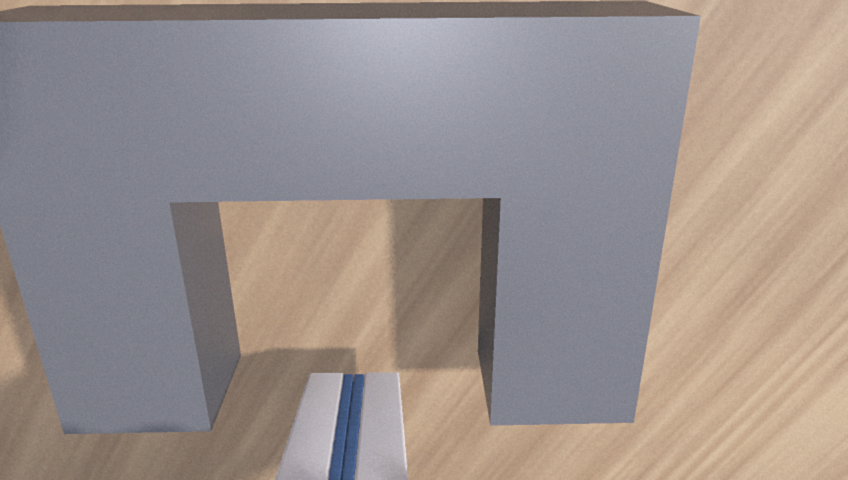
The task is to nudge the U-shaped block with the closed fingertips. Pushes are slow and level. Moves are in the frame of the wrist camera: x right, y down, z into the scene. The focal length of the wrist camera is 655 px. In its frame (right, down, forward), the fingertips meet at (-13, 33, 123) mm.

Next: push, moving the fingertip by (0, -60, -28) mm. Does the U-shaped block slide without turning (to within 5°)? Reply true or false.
true
